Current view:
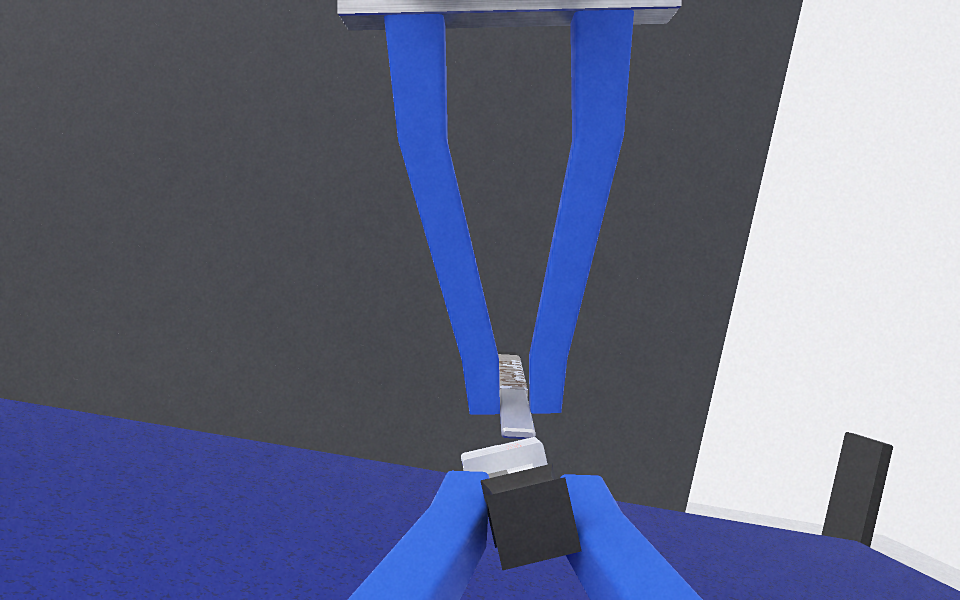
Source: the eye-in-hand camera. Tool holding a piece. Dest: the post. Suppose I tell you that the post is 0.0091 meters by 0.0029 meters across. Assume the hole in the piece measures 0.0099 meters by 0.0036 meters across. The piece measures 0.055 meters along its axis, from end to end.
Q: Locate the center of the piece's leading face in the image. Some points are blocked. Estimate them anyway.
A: [504, 470]
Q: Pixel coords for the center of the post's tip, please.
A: [518, 434]
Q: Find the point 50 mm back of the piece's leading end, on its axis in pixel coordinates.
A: [530, 517]
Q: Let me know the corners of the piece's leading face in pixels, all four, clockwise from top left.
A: [460, 453], [536, 435], [547, 486], [471, 505]
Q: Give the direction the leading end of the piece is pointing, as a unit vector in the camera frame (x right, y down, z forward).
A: [-0.07, 0.03, 1.00]
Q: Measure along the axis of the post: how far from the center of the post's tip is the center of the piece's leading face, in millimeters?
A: Hard to tell from nearly end-on: about 11 to 35 mm. A side view would settle it.
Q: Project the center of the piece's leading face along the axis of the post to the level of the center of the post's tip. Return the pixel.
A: [502, 443]
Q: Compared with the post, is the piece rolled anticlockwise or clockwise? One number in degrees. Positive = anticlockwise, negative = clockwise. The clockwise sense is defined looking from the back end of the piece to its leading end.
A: +16
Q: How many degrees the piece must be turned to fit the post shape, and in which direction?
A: 16° clockwise
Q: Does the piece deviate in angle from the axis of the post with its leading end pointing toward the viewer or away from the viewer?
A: Away
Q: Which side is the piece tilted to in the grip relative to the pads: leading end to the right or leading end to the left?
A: Left
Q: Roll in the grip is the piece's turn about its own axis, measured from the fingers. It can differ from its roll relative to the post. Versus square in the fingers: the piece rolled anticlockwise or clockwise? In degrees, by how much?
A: Anticlockwise, 14°
